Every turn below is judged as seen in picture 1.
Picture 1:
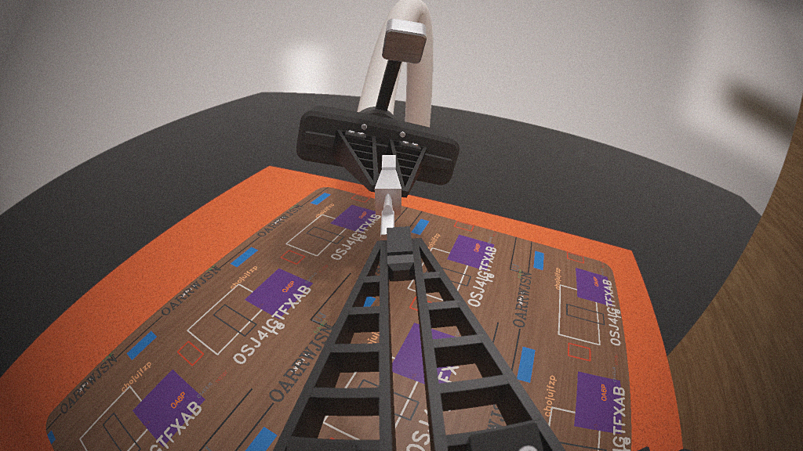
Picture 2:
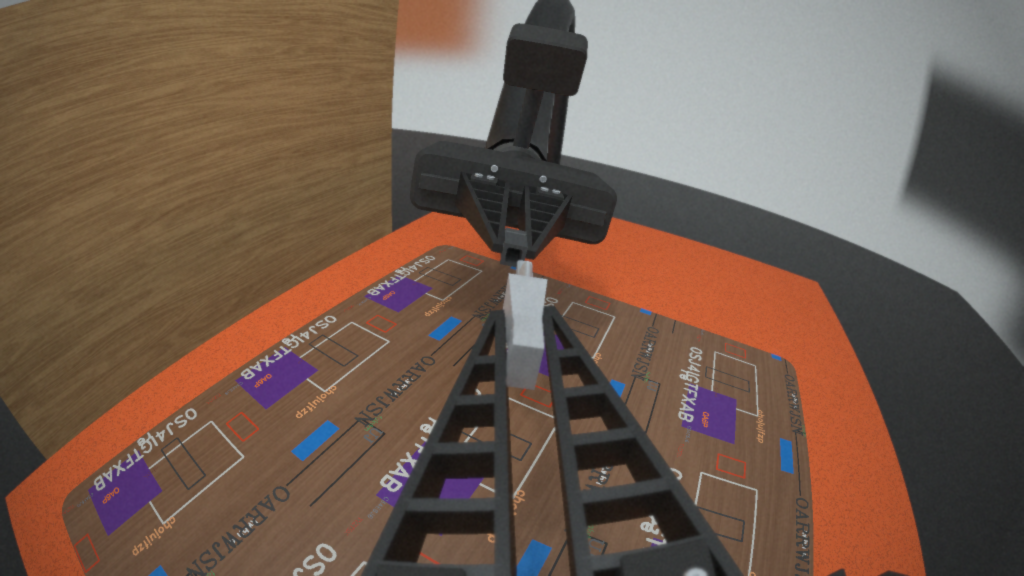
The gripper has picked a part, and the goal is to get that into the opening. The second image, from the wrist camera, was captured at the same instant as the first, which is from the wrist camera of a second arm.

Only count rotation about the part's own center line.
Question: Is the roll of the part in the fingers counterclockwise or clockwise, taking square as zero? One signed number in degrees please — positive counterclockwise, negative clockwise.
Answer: 14

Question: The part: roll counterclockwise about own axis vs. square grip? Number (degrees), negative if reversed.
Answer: 14
